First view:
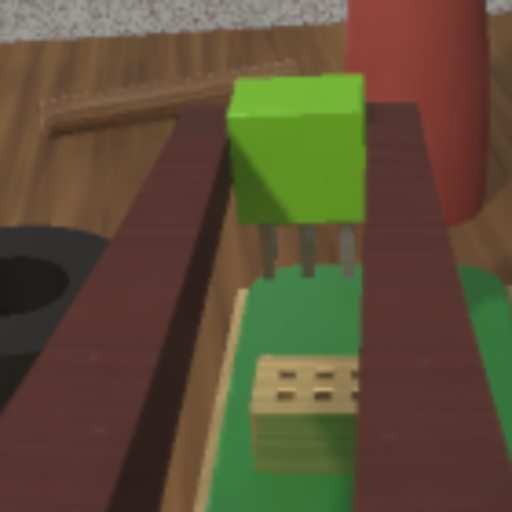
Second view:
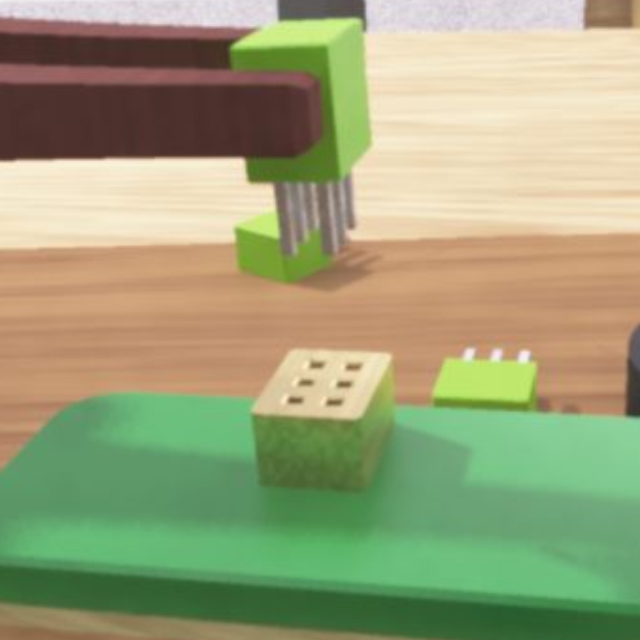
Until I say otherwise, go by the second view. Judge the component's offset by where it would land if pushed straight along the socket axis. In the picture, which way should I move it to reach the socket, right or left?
left
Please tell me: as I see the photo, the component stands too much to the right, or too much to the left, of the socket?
Too much to the right
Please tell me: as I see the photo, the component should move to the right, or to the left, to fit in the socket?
To the left
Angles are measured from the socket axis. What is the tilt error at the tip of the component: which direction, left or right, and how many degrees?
Right, 1.6°
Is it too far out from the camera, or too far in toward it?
Too far out from the camera, 1.2 mm.
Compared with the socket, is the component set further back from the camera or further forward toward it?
Further back
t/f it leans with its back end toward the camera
false
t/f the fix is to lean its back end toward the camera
true
